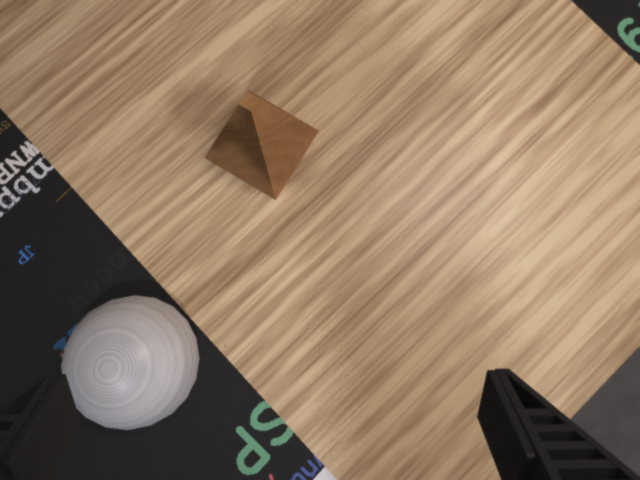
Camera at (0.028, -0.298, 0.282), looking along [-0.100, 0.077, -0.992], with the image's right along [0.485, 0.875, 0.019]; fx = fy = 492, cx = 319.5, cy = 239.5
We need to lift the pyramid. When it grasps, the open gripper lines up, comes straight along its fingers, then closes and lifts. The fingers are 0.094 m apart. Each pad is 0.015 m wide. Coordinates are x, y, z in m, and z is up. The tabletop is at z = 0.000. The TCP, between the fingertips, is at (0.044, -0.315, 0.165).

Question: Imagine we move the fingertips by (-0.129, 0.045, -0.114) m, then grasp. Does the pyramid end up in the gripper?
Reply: No
